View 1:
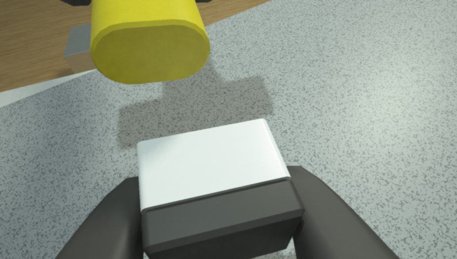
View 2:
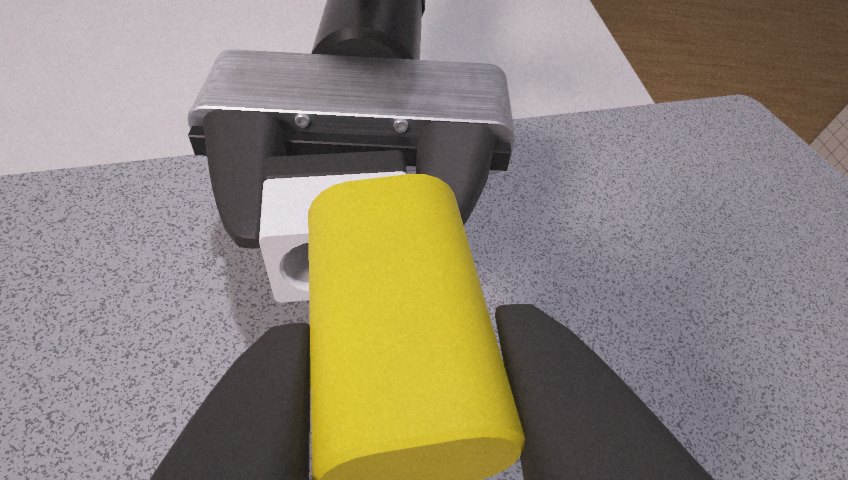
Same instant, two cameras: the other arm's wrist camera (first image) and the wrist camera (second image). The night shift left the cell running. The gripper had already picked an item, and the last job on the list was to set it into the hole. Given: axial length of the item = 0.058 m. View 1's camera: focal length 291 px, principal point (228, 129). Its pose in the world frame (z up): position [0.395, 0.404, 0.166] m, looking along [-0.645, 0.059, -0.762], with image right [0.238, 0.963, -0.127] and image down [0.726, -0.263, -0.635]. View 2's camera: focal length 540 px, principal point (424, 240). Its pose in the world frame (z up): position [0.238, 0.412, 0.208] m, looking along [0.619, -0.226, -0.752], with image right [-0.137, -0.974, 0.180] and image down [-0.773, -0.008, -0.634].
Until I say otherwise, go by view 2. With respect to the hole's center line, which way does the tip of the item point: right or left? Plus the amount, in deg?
1° left
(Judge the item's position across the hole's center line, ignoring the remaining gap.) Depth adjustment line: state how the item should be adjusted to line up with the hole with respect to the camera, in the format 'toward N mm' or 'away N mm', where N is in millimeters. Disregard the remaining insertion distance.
away 35.4 mm
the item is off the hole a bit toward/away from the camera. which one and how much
toward, 35.4 mm
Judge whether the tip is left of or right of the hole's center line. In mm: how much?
11.3 mm right
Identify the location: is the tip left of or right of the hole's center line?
right
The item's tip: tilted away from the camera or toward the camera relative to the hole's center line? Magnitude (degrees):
2° away
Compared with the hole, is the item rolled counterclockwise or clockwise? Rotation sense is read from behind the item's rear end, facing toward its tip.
counterclockwise
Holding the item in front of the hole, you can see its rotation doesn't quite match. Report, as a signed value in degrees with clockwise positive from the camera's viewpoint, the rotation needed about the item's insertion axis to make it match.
+4 degrees
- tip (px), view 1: (153, 56)
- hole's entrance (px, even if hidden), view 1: (206, 156)
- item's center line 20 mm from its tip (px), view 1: (147, 18)
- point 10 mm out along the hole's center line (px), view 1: (200, 135)
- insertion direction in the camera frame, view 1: [0.24, 0.75, -0.62]
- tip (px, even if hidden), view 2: (382, 210)
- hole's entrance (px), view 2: (342, 266)
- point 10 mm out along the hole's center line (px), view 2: (344, 294)
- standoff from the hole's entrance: 13.2 mm
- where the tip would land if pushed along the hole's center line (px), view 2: (377, 171)
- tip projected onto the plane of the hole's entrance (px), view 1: (158, 86)
